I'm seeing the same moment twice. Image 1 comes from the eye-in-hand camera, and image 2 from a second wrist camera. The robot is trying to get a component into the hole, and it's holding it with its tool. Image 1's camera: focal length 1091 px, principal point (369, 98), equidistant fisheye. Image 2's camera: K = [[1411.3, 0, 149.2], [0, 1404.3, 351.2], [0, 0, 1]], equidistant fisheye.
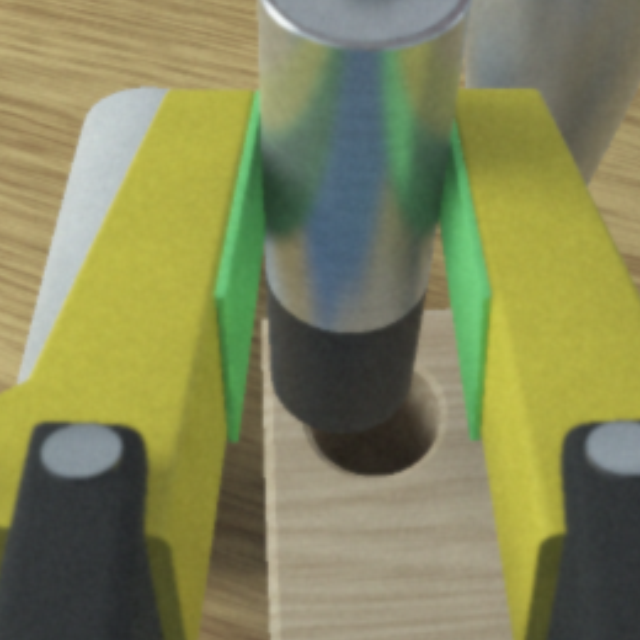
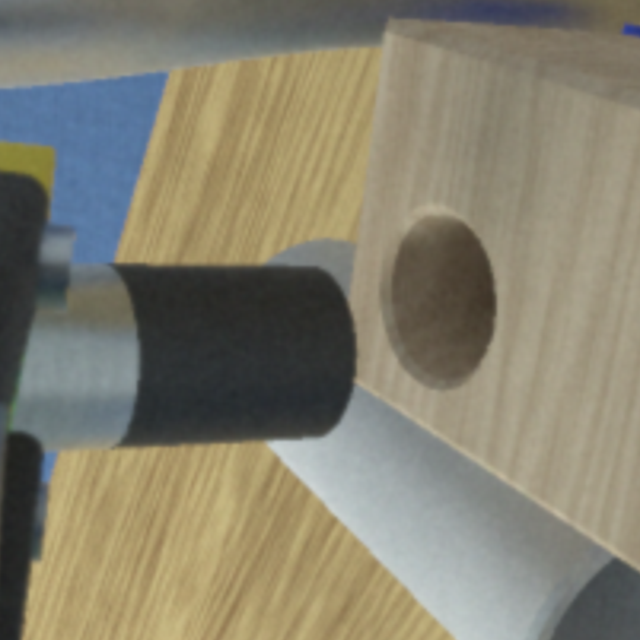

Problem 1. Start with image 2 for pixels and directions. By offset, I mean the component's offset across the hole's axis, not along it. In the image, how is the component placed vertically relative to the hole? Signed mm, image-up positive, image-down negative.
-4.7 mm

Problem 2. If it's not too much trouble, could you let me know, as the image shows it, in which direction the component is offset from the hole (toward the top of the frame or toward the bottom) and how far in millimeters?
Toward the bottom of the frame, 4.7 mm

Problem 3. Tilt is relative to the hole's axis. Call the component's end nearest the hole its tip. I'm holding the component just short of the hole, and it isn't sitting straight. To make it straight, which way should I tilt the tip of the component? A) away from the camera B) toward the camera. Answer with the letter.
A

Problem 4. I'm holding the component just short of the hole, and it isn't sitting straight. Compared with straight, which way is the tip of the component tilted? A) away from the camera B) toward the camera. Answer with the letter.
B

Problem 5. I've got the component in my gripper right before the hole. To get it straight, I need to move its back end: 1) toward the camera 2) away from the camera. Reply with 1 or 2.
1

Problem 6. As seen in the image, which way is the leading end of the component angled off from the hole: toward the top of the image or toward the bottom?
bottom

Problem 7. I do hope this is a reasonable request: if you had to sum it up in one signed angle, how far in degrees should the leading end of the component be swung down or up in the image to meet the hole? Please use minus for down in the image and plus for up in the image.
+4.0°

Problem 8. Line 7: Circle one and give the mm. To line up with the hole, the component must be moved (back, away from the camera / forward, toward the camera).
Forward, toward the camera, 0.8 mm

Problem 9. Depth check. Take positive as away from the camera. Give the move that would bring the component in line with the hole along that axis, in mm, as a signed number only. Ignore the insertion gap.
-0.8
